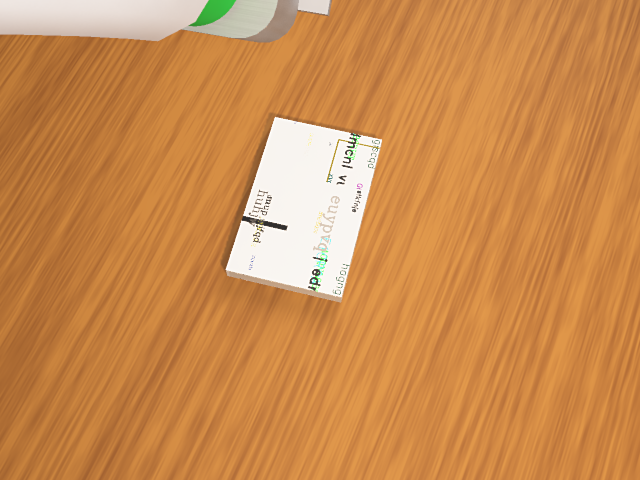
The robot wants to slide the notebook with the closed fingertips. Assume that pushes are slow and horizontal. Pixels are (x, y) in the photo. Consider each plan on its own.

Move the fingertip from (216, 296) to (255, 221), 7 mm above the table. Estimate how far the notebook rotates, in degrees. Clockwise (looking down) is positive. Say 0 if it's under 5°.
13

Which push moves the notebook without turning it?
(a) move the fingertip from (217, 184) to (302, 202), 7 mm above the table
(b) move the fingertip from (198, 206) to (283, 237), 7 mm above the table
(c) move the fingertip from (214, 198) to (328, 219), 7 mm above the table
(a)
